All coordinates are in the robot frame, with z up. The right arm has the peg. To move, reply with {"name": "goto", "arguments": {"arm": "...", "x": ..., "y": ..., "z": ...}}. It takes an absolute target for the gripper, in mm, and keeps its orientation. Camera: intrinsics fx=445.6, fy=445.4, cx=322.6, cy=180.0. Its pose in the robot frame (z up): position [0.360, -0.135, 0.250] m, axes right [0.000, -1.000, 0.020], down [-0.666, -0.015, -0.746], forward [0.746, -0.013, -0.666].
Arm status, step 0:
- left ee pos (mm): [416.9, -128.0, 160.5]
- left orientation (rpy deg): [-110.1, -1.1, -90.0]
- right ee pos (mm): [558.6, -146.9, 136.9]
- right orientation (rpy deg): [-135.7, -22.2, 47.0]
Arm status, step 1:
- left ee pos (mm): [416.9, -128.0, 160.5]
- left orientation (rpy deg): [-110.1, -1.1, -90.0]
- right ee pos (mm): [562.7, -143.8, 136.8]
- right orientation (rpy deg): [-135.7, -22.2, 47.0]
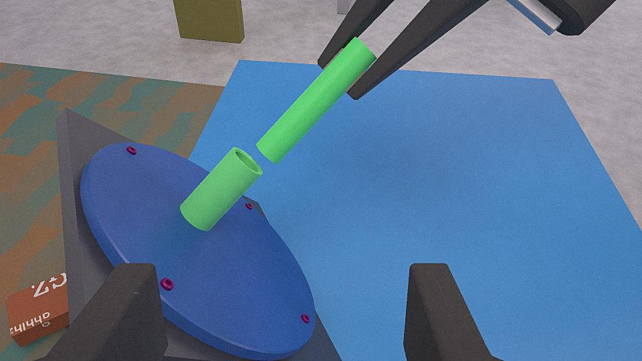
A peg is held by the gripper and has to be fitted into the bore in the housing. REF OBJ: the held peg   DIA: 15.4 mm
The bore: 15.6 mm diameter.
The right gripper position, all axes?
[562.7, -143.8, 136.8]

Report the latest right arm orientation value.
[-135.7, -22.2, 47.0]
